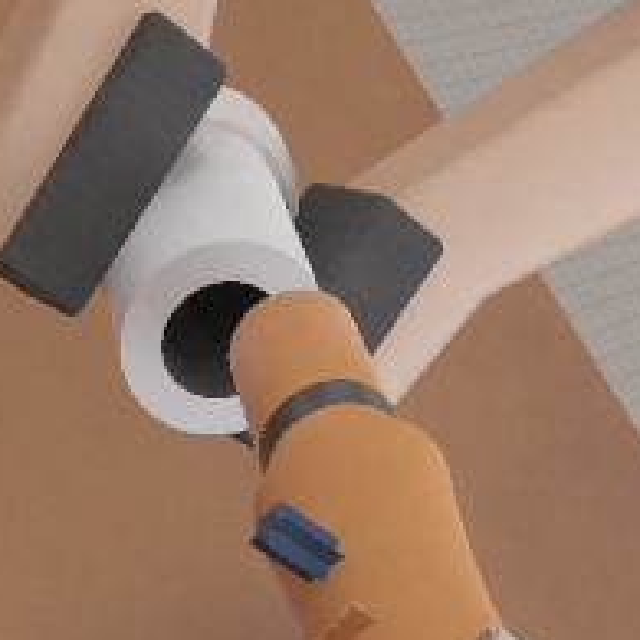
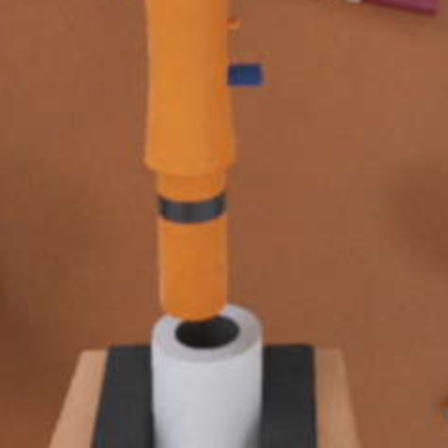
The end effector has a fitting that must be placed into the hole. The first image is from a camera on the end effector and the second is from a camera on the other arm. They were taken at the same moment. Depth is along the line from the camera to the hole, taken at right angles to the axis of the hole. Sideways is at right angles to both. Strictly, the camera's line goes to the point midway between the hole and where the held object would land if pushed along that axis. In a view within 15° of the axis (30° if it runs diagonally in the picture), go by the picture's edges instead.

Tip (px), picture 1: [291, 347]

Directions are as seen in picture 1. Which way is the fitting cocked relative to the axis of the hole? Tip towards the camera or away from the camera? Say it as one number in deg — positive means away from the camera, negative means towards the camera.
0
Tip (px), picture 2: [194, 303]
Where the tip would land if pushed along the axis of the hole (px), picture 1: [276, 305]
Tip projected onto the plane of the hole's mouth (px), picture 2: [194, 349]
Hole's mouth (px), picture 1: [223, 341]
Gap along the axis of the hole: 5.7 mm
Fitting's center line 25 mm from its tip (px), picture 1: [379, 578]

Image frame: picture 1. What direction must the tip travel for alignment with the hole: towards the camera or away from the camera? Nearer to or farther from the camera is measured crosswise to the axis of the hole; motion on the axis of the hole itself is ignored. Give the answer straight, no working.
Away

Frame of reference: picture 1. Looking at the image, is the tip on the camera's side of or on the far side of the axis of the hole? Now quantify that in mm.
Camera's side, 0.9 mm
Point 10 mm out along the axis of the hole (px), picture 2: [206, 253]
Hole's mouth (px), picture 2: [207, 331]

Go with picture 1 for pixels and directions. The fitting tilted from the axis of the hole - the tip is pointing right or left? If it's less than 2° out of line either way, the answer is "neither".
neither

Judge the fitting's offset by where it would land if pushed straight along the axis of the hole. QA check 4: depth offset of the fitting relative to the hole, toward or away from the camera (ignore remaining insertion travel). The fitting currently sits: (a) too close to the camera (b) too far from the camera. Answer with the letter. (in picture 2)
a

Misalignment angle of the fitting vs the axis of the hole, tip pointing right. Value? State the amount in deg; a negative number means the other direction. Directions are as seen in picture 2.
0
